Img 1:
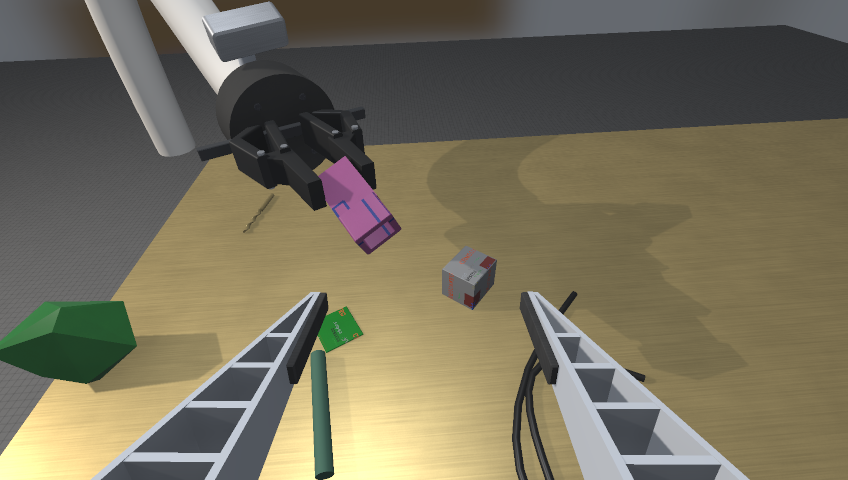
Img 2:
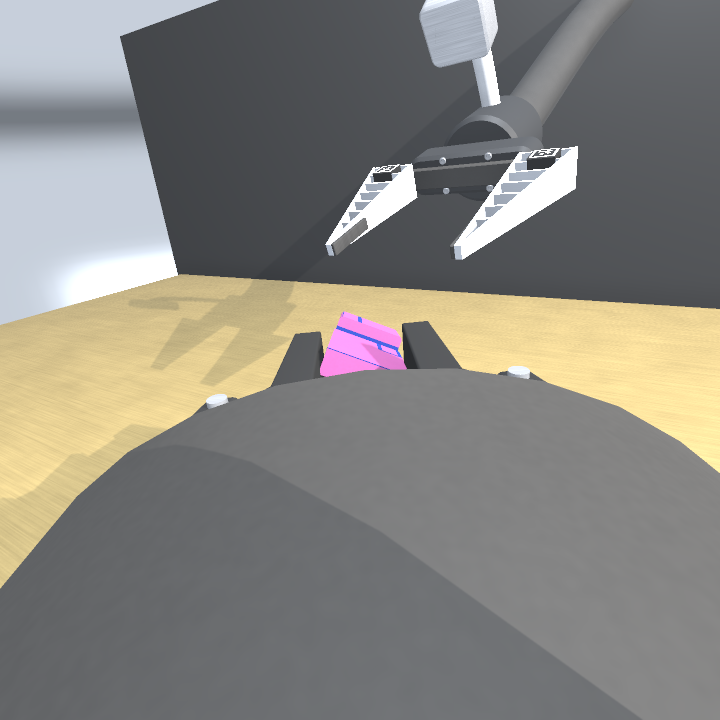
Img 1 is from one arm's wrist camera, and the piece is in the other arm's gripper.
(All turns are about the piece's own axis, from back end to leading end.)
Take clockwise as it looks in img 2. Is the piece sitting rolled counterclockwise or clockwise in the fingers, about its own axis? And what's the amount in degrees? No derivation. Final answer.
26° clockwise

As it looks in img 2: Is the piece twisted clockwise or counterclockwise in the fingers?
Clockwise
